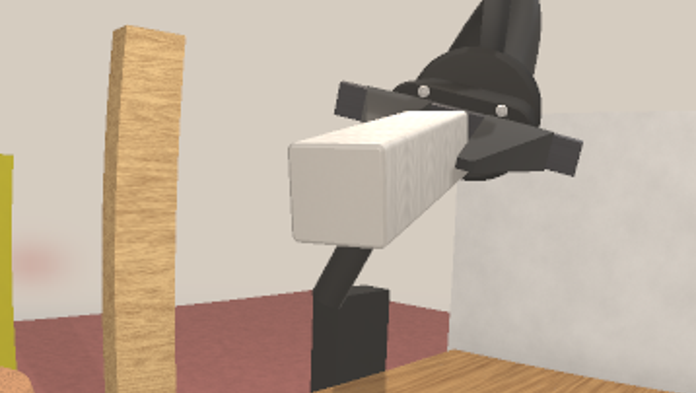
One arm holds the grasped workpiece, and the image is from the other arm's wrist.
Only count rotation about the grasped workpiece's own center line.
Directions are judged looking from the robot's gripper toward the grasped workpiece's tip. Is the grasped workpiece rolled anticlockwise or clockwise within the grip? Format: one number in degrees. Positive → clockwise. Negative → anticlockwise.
+13.6
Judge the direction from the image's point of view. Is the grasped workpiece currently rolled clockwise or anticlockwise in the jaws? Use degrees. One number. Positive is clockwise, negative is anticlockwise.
-13.6
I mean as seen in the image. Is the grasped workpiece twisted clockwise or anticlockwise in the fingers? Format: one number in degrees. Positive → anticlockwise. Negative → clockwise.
+13.6
